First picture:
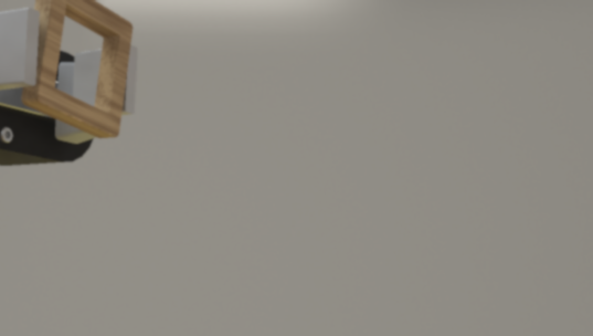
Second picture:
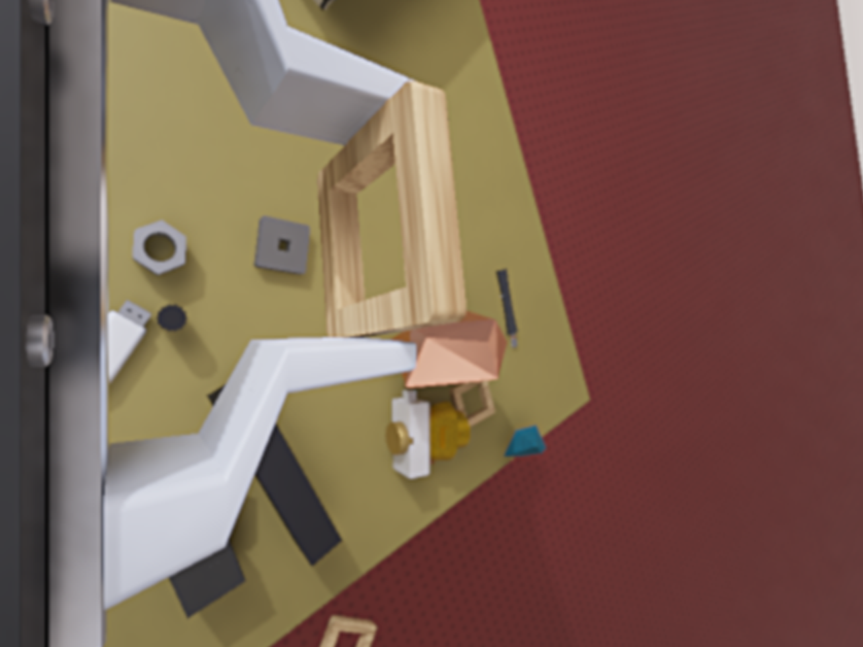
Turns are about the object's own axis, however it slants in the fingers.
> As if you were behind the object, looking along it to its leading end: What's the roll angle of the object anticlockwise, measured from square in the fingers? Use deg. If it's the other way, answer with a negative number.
7
